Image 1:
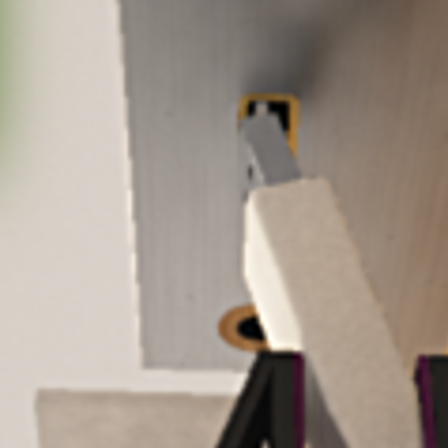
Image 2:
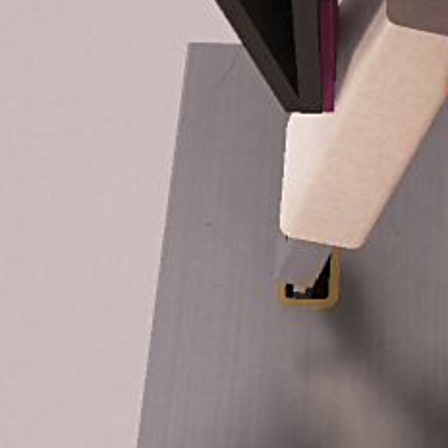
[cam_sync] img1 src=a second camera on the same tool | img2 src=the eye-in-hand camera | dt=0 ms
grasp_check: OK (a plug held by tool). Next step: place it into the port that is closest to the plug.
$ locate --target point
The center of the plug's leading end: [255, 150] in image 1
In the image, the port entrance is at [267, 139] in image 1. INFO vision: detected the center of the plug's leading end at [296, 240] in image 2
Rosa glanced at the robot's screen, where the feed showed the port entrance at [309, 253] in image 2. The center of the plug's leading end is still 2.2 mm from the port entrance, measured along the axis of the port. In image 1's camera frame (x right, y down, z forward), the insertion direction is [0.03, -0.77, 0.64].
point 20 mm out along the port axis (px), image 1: [265, 265]

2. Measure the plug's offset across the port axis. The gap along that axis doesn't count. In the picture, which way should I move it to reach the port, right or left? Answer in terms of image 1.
right

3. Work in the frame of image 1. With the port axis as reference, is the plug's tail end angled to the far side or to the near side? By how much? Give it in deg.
far side, 3 degrees
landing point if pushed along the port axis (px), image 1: [255, 137]
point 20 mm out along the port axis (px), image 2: [303, 147]
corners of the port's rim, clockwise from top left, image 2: [290, 208], [333, 209], [328, 299], [284, 298]
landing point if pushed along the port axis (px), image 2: [297, 251]

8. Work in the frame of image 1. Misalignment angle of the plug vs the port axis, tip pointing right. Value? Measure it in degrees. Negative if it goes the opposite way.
-17
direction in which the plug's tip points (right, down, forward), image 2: [-0.29, 0.51, 0.81]
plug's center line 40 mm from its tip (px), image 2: [402, 25]

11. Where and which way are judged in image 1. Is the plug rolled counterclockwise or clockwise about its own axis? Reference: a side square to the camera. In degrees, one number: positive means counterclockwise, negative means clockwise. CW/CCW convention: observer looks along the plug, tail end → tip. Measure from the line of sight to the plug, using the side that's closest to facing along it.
-16
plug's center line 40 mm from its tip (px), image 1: [363, 430]

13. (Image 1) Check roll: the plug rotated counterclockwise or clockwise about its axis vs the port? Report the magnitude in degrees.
0 degrees
